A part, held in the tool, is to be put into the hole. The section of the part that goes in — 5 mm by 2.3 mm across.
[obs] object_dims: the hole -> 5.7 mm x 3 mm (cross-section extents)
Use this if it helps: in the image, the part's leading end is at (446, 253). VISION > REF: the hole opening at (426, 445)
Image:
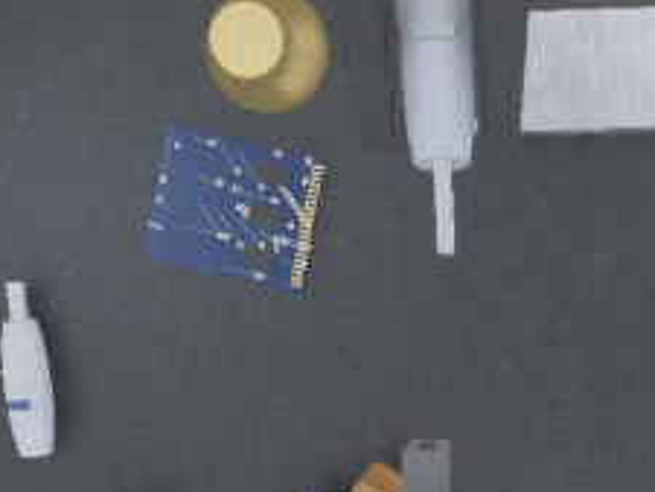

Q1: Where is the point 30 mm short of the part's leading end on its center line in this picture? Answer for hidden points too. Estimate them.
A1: (436, 49)

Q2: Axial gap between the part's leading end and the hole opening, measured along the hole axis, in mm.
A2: 29 mm

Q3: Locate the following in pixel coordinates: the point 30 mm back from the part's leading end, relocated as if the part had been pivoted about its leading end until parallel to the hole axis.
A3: (443, 43)

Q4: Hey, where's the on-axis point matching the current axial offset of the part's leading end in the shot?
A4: (423, 253)

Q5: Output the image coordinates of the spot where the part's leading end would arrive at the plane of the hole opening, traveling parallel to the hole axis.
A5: (448, 445)

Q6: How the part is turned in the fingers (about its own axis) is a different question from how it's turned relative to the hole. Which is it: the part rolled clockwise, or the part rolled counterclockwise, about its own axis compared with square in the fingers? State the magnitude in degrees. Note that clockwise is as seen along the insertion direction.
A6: Can't tell exactly from this view: somewhere between 15° clockwise and 24° counterclockwise. A closer look or another angle would help.

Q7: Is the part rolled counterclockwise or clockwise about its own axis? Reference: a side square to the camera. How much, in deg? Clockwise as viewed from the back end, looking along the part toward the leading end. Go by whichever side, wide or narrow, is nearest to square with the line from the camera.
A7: Can't tell exactly from this view: somewhere between 17° clockwise and 22° counterclockwise. A closer look or another angle would help.

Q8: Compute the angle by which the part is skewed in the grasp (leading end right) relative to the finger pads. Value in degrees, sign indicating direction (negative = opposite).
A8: 0

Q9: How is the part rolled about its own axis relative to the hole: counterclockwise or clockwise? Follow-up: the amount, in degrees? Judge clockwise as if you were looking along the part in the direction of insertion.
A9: Can't tell exactly from this view: somewhere between 23° clockwise and 17° counterclockwise. A closer look or another angle would help.

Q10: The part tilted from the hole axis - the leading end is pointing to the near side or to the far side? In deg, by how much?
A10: near side, 6°

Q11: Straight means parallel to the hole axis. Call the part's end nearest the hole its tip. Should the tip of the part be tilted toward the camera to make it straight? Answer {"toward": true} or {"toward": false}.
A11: {"toward": false}

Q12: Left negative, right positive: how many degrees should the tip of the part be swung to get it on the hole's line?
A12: -2°

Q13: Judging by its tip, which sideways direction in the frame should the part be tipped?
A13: Left

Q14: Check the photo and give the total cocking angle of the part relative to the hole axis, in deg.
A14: 6°
